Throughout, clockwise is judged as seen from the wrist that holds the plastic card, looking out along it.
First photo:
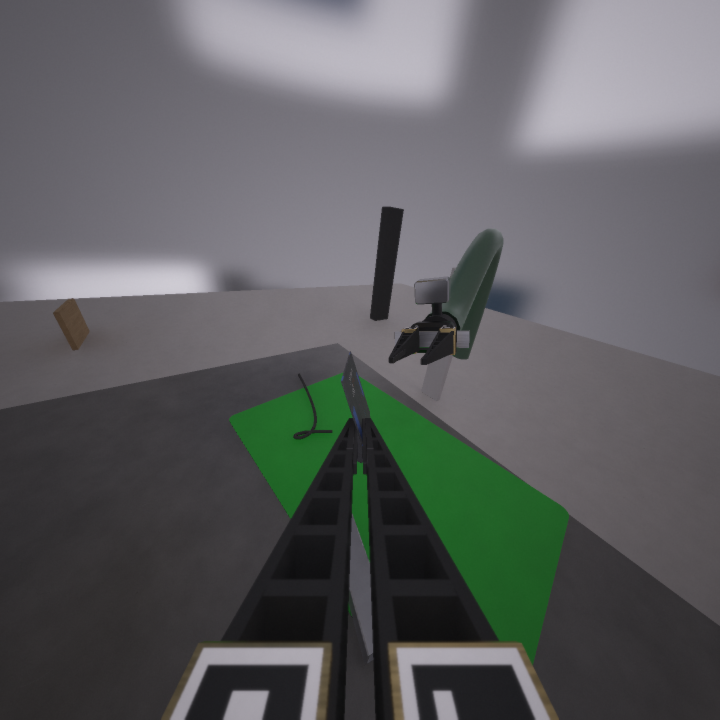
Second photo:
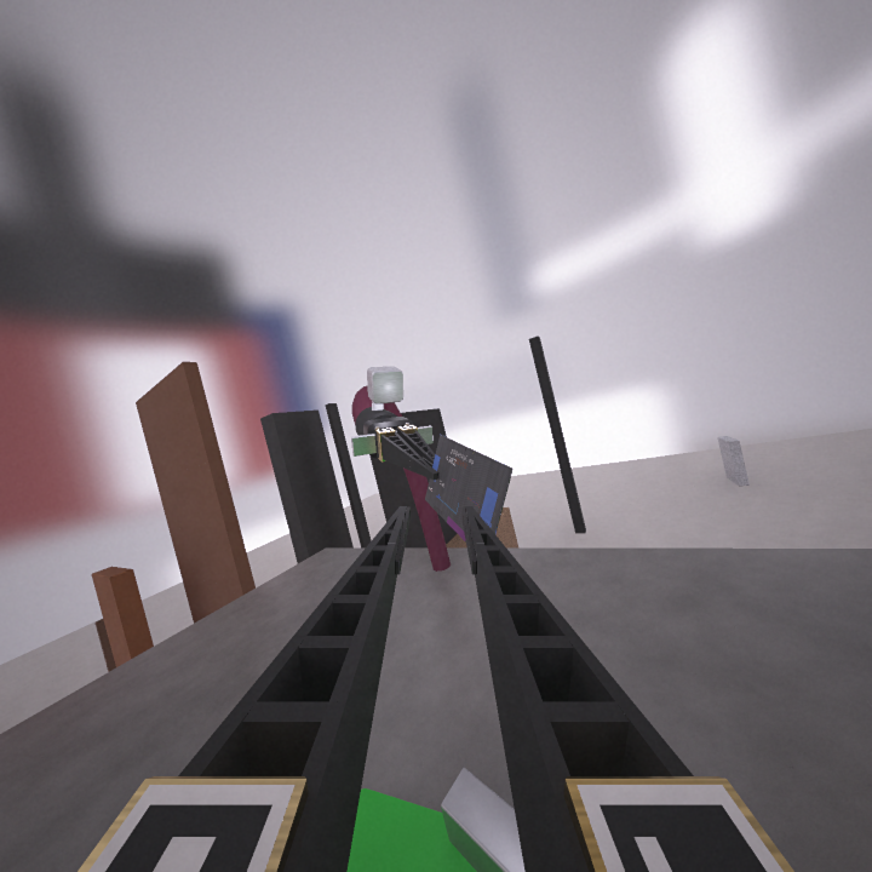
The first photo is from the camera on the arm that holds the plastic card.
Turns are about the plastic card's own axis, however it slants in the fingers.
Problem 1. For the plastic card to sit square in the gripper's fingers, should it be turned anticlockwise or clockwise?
Clockwise

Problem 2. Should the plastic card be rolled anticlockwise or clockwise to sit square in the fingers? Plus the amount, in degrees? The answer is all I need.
Clockwise, 17°
